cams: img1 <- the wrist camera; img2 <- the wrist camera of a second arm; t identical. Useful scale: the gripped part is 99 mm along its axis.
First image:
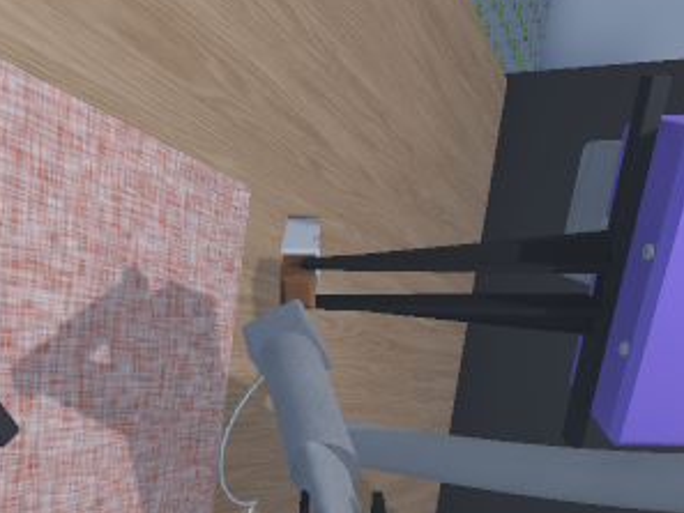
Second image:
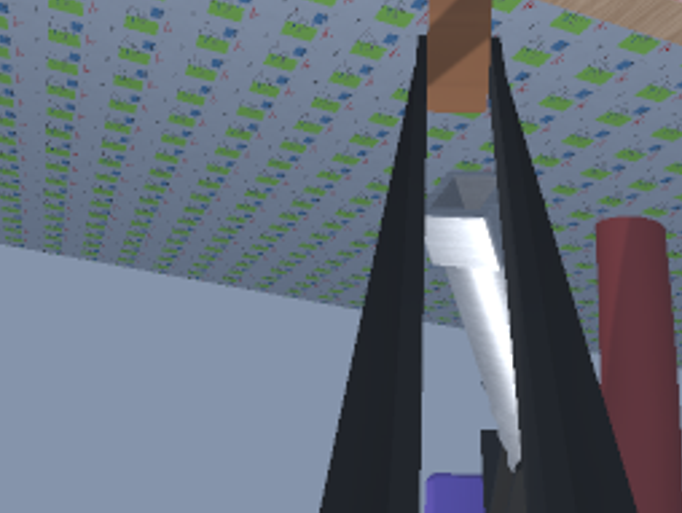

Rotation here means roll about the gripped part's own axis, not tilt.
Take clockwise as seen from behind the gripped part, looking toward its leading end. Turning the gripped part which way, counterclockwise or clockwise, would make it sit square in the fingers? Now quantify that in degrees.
clockwise, 24°
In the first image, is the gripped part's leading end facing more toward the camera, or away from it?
away
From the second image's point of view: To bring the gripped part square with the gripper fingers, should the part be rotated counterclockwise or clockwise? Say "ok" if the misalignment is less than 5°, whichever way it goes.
counterclockwise
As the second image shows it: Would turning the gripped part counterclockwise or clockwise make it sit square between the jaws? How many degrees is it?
counterclockwise, 24°
